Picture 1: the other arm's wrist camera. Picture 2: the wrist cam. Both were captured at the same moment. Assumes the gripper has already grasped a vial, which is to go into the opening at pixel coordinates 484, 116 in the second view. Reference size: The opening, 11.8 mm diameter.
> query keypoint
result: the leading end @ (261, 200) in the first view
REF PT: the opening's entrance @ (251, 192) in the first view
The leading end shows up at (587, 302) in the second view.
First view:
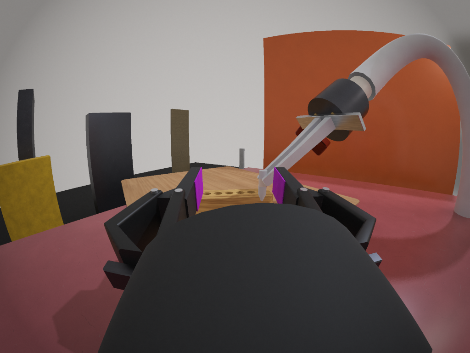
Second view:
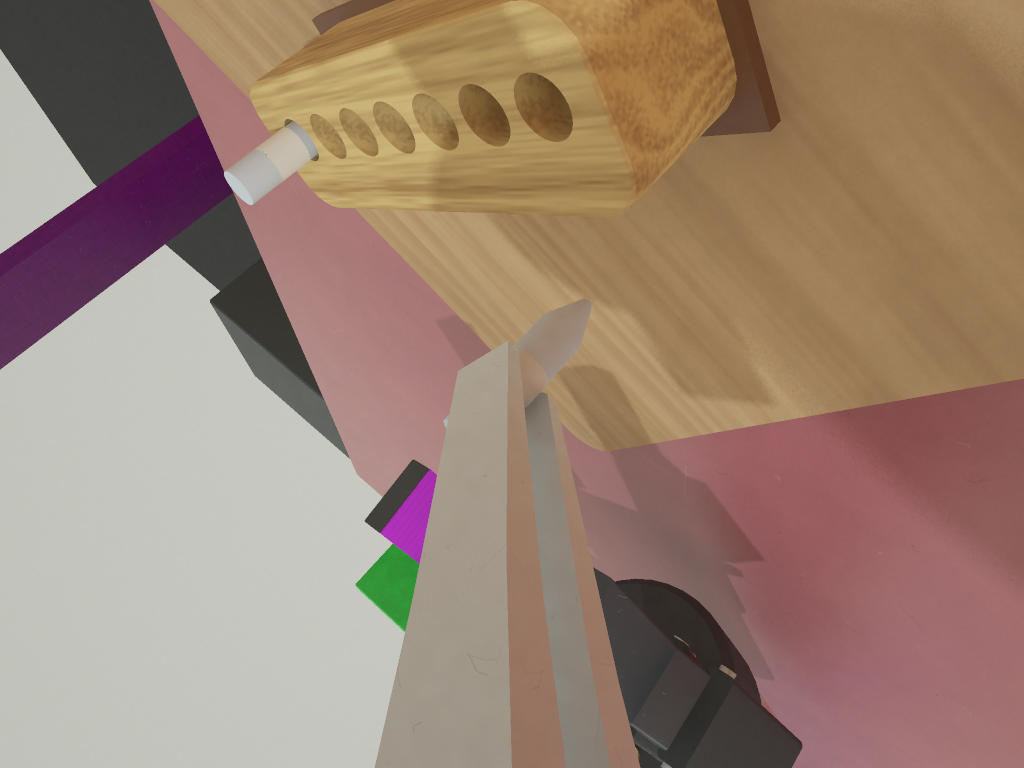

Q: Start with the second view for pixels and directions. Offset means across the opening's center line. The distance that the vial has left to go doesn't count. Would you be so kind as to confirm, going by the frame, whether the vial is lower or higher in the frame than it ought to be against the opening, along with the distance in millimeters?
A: Lower, 37.4 mm
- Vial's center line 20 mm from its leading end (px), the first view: (262, 184)

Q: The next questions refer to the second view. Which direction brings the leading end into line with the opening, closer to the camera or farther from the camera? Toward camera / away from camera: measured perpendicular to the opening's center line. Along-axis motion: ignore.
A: Closer

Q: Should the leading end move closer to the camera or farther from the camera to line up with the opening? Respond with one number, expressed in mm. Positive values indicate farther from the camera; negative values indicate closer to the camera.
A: -14.7

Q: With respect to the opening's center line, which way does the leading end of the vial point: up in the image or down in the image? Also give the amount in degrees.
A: 1° up
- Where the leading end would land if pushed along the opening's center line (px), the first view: (261, 201)
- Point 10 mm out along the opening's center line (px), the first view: (251, 185)

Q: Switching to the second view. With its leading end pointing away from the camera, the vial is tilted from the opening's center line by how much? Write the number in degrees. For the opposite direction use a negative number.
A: 0
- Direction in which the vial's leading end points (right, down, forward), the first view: [-0.01, 0.97, 0.23]
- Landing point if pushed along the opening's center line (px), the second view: (591, 298)
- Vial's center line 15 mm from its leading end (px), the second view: (540, 354)
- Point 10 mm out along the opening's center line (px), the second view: (444, 149)
